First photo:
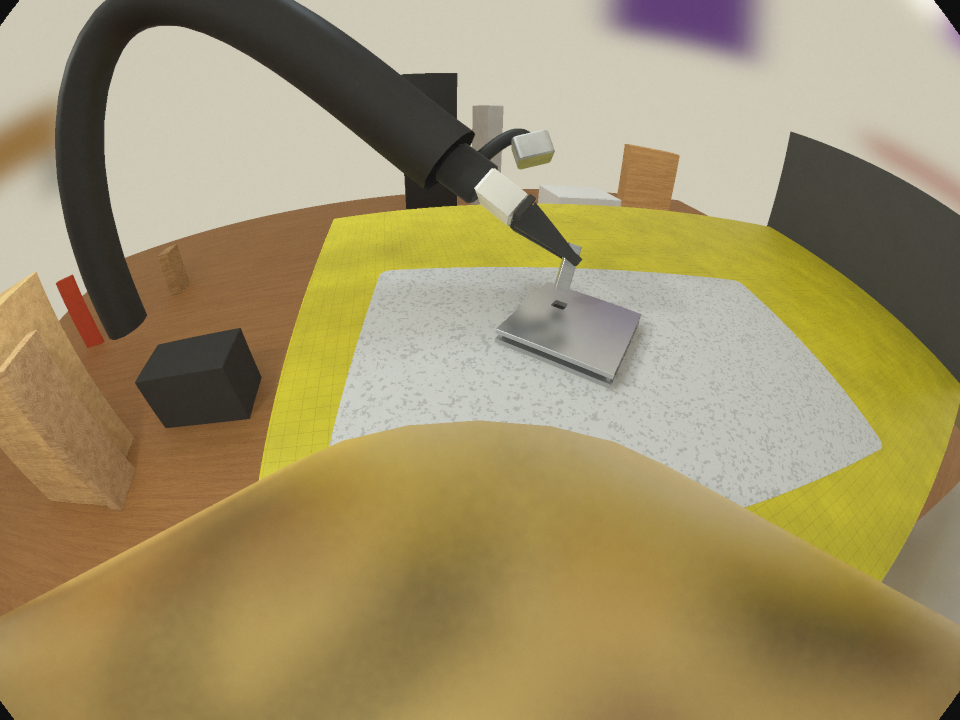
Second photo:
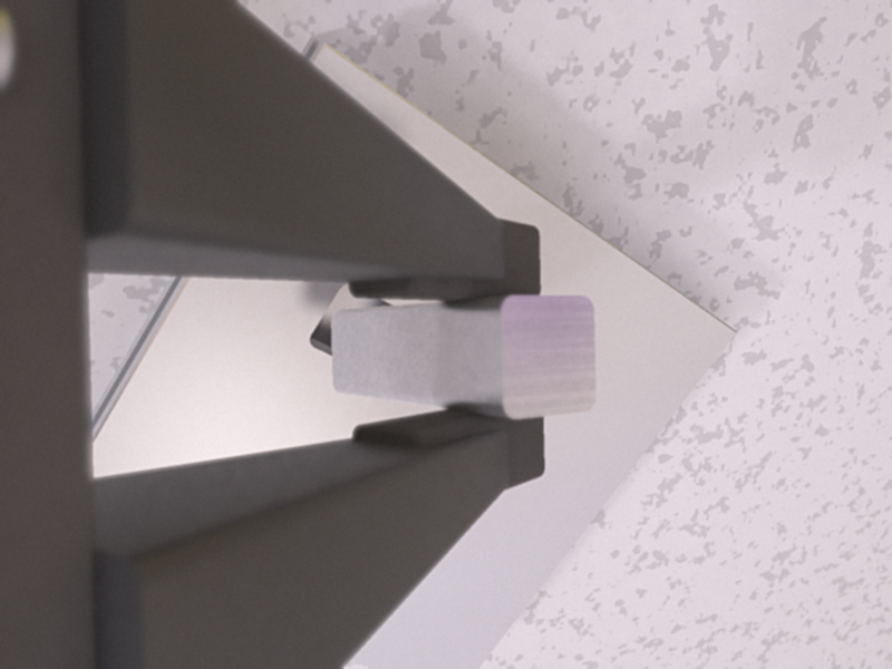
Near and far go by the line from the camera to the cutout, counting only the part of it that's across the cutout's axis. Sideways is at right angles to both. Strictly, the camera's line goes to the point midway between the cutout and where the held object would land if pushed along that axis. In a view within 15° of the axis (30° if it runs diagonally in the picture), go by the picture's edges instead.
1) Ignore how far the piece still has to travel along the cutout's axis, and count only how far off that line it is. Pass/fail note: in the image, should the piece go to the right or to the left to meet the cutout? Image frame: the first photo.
To the right
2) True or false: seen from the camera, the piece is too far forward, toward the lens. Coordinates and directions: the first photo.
False
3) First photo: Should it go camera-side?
Yes.
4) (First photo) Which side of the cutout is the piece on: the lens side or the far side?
the far side
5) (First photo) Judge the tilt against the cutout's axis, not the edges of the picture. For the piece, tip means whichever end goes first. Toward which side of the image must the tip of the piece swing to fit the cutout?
Right
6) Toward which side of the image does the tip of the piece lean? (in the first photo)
Left
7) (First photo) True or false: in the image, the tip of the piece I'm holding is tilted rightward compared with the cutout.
False
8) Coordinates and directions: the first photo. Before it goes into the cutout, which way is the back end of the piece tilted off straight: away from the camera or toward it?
The back end is tilted 26.1° away from the camera.
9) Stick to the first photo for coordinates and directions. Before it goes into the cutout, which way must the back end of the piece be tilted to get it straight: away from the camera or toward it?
The back end must be tilted 26.1° toward the camera.
